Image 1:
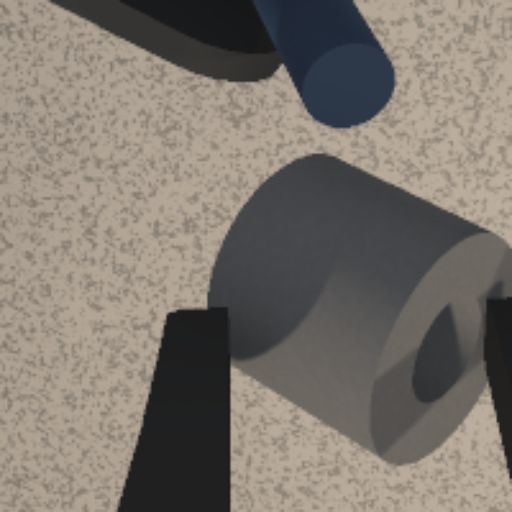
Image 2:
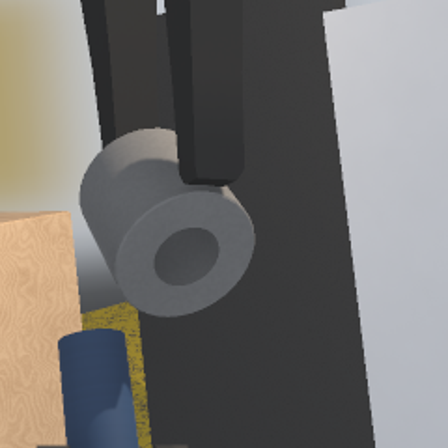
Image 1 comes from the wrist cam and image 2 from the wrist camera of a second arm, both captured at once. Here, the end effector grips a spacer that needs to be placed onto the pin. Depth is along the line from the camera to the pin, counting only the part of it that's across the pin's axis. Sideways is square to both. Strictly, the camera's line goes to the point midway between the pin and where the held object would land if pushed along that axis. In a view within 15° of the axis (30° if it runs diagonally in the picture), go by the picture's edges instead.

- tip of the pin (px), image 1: (349, 86)
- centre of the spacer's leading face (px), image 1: (284, 259)
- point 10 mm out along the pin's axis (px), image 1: (377, 136)
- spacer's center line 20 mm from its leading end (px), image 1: (441, 345)
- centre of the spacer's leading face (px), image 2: (186, 257)
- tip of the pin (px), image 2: (91, 339)
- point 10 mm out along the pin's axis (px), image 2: (84, 275)
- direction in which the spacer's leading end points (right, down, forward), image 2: [0.29, 0.40, -0.87]
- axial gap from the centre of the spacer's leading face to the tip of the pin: 9.6 mm
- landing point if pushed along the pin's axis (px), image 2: (196, 318)
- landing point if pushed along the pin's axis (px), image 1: (263, 205)

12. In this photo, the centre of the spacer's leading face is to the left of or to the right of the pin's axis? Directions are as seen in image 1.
left

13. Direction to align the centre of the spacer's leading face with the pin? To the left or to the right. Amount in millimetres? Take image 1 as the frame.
right, 13.7 mm

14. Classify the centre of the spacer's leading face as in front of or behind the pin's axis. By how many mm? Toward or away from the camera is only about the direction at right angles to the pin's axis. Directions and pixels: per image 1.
behind, 9.2 mm

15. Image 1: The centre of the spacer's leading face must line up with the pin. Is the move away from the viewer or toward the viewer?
toward

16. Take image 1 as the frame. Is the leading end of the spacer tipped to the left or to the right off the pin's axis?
left

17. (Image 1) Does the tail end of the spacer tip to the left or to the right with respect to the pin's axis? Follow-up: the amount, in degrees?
right, 32°
